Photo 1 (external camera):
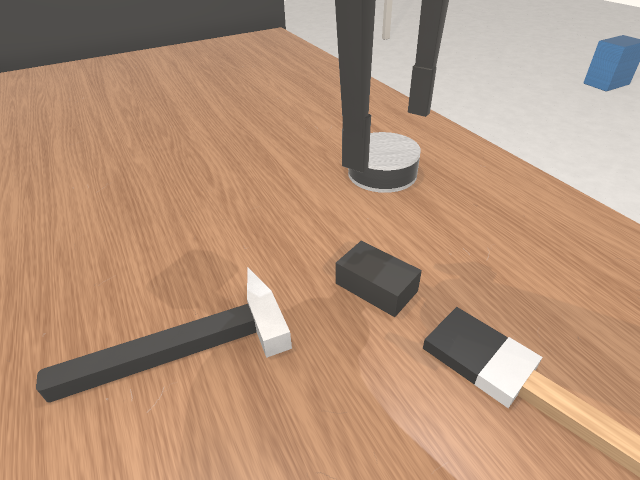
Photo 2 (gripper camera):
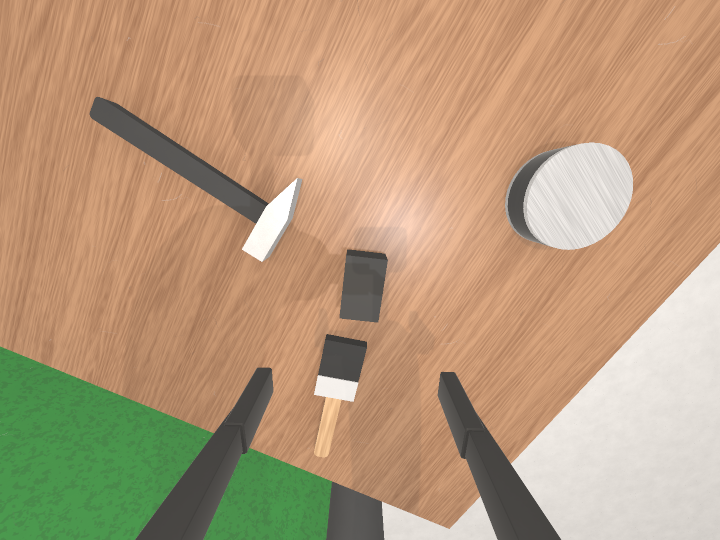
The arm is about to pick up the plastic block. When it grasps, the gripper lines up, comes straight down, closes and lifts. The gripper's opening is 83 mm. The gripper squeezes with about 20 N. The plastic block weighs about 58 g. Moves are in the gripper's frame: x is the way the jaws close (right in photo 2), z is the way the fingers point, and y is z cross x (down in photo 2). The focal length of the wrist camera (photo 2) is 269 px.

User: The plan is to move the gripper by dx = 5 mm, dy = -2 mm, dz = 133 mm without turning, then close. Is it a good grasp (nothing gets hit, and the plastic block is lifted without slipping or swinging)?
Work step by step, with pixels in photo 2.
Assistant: Open fingertips: [320, 286] and [406, 288]
Their height above the table: 17 mm
Way in: clear.
The fingers overlap it by 9 mm from their tips.
Width at the pads: 39 mm
Once gripped, the pads press on it about 5° from head-on.
Weight: about 58 g
Center of mass: [362, 285], 1 mm horizontally from the middle of where it's gripped
The pads can hold that.
Answer: Yes.

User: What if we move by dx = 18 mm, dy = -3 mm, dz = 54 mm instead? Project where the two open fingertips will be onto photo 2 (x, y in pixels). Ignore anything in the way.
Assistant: [323, 324] and [444, 327]

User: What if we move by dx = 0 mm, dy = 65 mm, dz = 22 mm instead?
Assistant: [290, 442] and [418, 445]

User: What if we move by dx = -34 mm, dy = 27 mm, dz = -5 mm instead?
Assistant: [206, 429] and [368, 433]

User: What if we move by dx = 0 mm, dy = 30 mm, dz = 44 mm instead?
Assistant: [295, 374] and [416, 377]

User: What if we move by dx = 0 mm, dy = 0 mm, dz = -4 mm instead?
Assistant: [270, 385] and [440, 389]

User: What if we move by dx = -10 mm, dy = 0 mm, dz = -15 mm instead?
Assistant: [238, 402] and [424, 407]

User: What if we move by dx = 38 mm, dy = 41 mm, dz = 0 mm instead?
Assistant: [348, 444] and [500, 448]
